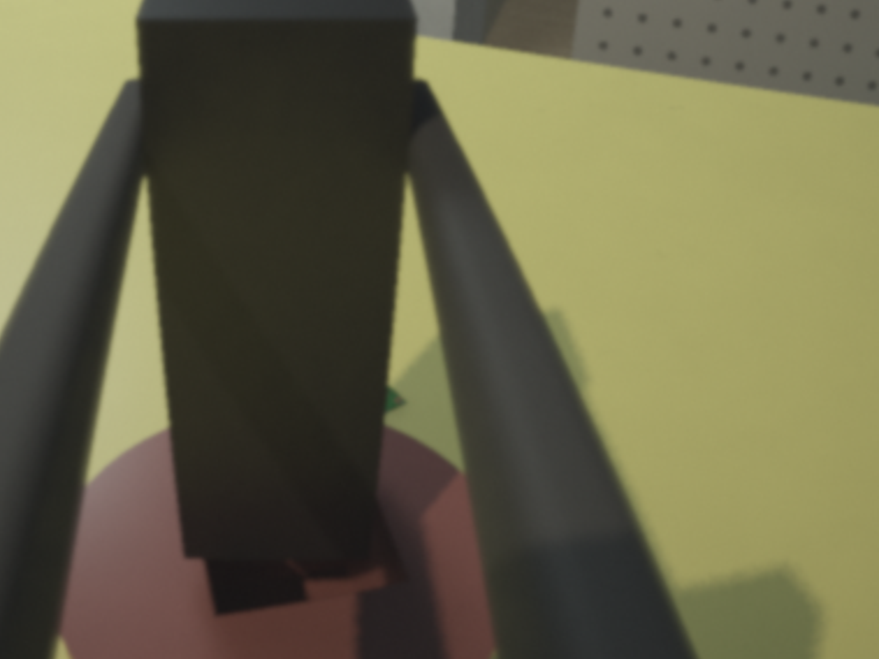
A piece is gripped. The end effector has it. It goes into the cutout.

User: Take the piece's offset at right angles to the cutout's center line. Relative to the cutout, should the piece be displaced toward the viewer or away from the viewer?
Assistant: Toward the viewer

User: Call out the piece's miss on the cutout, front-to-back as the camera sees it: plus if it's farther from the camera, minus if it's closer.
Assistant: +4.6 mm

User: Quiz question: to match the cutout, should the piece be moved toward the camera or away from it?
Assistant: Toward it

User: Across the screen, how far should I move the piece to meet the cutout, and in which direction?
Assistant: 3.5 mm to the right

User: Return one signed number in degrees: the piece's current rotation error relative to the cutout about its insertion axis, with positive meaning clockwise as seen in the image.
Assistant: 12

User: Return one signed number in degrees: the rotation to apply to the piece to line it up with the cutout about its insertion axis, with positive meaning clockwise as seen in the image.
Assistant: -12
